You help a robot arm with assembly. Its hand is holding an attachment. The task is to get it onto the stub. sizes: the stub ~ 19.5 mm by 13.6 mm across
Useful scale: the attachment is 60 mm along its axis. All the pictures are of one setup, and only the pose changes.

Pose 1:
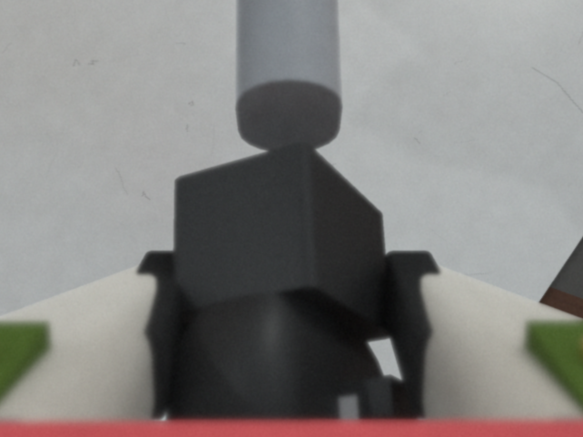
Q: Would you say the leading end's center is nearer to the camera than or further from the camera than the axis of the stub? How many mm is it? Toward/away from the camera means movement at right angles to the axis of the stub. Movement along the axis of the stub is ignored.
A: further, 6.0 mm
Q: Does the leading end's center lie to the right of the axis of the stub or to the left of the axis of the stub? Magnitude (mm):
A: left, 0.8 mm
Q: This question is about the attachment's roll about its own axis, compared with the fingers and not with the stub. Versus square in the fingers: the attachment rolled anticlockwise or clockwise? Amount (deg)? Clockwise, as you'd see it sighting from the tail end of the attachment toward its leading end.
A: anticlockwise, 28 degrees
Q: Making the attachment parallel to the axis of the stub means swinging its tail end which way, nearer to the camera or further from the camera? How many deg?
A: further, 2 degrees
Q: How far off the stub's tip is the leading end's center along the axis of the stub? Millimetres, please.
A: 8.5 mm

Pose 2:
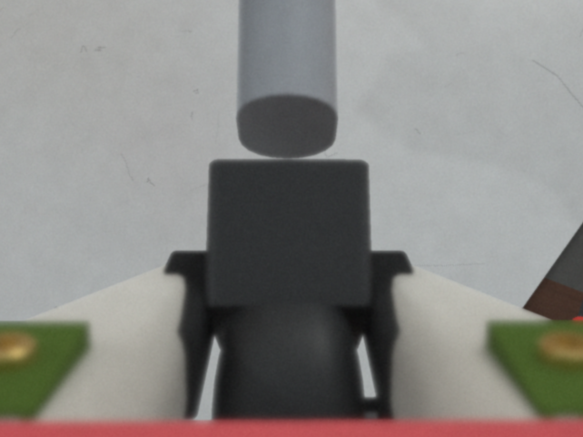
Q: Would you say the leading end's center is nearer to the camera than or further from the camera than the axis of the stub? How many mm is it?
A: nearer, 0.3 mm
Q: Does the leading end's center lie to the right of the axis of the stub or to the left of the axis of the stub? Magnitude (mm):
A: right, 0.3 mm
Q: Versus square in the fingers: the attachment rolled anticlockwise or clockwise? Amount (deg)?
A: 0 degrees
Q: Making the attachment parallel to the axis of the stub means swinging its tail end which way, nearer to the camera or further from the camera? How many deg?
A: 0 degrees
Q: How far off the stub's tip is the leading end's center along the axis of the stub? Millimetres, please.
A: 10.3 mm
